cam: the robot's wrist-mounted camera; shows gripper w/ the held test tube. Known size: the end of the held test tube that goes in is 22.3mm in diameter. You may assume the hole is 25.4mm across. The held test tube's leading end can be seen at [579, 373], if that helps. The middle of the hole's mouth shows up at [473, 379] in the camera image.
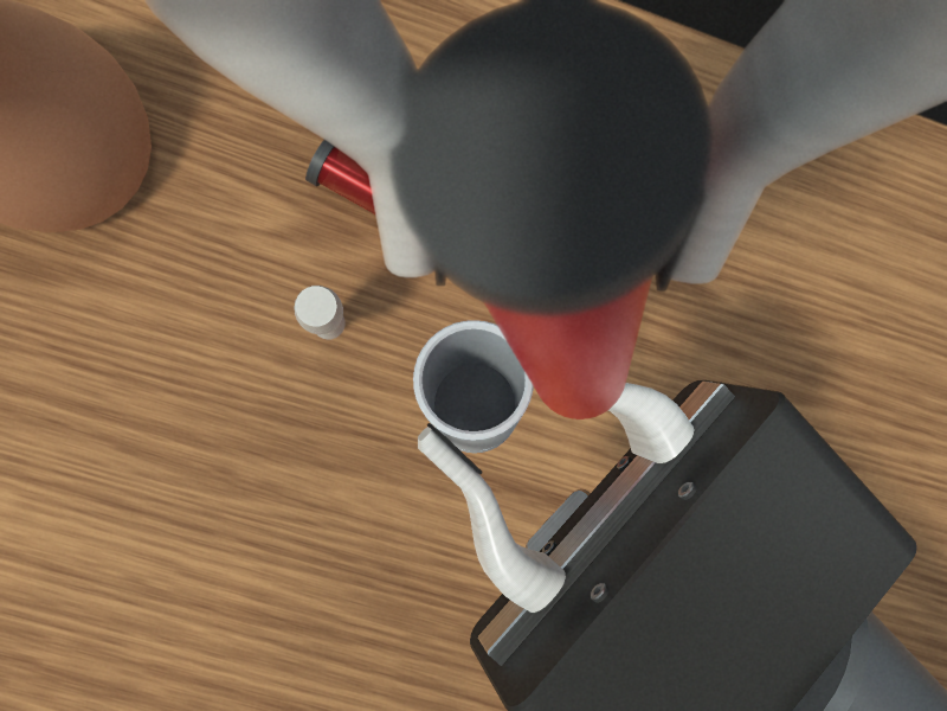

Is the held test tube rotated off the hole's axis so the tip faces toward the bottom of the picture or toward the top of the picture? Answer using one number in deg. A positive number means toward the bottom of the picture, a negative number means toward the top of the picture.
1
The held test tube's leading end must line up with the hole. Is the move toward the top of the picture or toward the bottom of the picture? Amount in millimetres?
Down, 0.9 mm
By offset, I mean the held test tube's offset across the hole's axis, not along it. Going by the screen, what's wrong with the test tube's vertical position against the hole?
It's high
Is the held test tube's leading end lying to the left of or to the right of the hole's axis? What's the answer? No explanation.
Right
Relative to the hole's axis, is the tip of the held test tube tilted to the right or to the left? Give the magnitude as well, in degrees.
Right, 9°
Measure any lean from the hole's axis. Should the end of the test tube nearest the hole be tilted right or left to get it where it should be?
left
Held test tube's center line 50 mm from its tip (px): [573, 331]
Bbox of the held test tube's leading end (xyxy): [538, 333, 621, 415]
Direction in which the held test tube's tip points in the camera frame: [0.16, 0.17, 0.97]
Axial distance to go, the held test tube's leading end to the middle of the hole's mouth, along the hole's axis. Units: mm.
Can't tell exactly from nearly end-on: about 0 to 15 mm. A side view would settle it.
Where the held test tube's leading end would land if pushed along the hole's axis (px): [578, 375]
